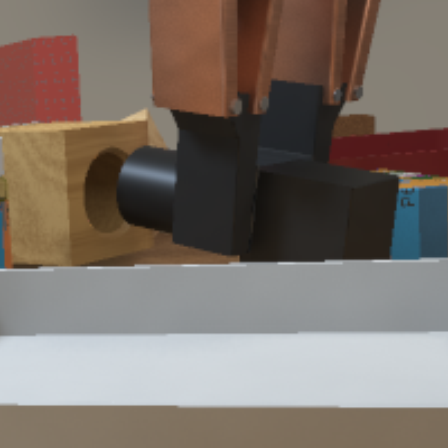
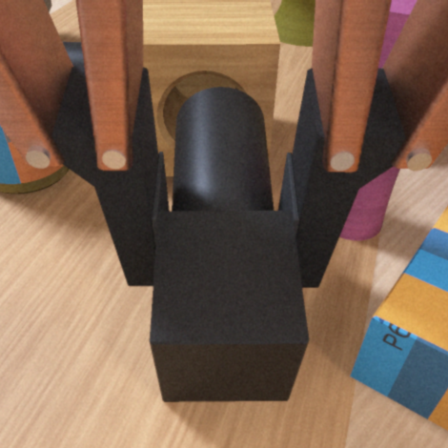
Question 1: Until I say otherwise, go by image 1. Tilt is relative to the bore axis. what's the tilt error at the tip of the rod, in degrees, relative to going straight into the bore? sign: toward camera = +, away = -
+2°
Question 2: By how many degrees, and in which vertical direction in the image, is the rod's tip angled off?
9° up
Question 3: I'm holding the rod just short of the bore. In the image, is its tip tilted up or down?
Up
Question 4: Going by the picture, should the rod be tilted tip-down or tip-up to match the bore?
tip-down
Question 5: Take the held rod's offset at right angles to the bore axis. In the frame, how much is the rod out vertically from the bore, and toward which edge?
2.9 mm, toward the top edge
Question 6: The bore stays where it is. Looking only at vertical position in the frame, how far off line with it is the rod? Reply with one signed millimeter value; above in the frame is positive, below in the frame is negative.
+2.9 mm
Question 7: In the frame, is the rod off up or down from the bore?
up
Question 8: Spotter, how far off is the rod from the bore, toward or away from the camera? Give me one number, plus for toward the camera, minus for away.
-4.7 mm
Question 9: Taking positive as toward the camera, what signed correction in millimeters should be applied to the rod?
+4.7 mm
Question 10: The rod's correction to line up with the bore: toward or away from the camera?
Toward
